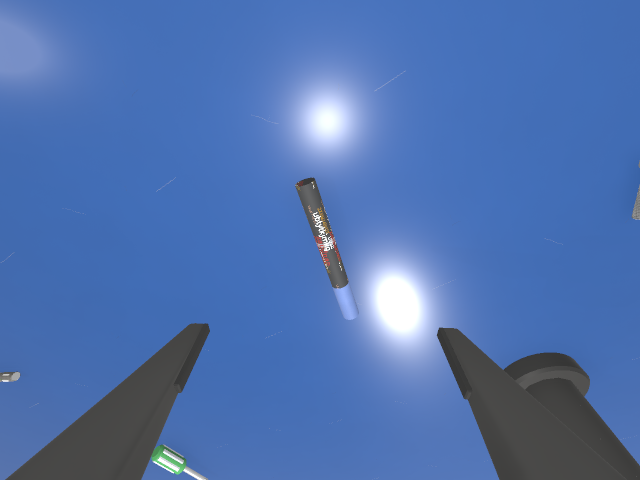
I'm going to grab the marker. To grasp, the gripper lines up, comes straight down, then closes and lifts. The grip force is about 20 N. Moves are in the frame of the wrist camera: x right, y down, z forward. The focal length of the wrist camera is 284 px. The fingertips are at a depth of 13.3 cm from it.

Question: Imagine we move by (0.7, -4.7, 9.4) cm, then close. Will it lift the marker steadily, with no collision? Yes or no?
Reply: No
